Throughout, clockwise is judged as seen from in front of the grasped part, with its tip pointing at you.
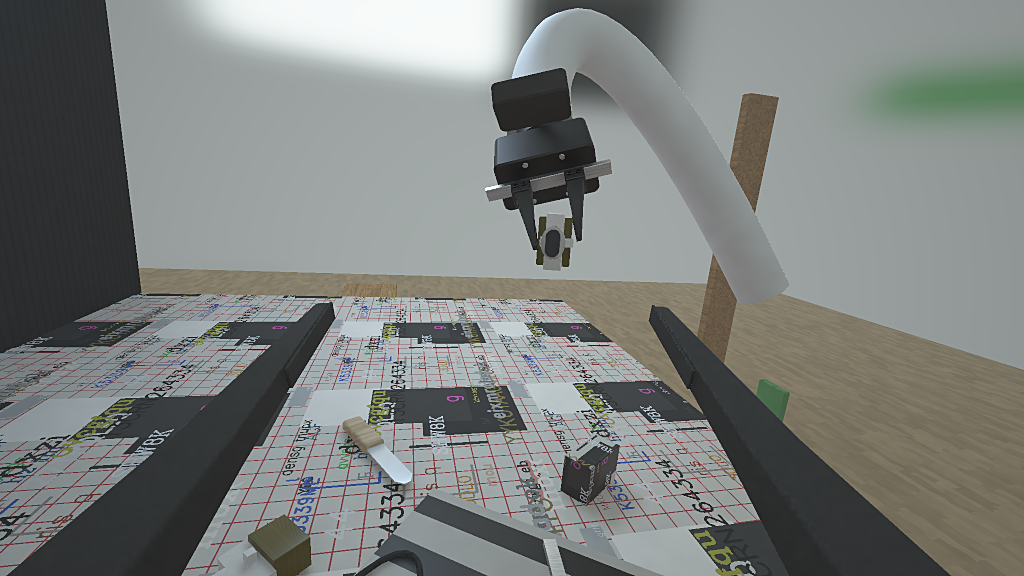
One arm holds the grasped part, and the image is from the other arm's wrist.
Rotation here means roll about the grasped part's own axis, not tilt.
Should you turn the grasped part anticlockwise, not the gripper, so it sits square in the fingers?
Yes
